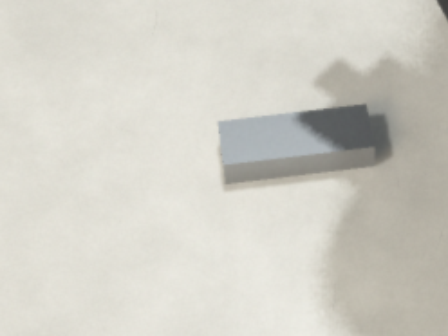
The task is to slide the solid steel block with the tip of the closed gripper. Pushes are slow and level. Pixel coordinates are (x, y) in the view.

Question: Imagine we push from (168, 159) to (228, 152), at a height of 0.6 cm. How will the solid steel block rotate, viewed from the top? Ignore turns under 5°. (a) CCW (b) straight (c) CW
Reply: b

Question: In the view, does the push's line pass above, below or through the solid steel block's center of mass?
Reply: Through it

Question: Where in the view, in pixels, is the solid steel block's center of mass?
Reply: (296, 143)

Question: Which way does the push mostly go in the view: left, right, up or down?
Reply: right
